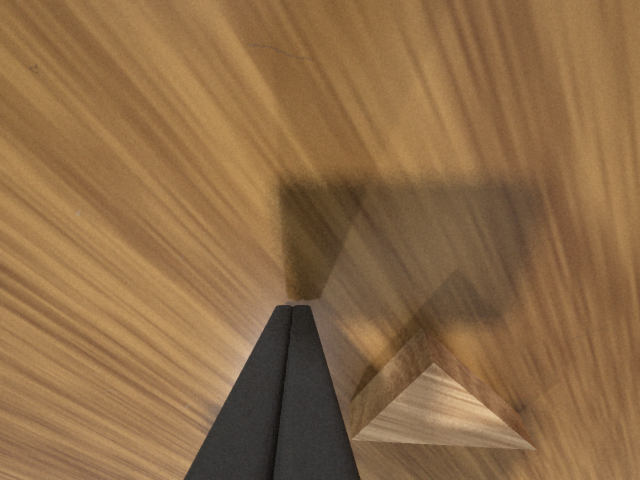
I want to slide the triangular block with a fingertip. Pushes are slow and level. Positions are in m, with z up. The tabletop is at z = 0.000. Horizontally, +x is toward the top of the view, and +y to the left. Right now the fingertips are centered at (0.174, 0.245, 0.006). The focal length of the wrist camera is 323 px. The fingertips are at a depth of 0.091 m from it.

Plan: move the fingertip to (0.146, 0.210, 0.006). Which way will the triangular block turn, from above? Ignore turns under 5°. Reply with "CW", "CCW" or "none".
none
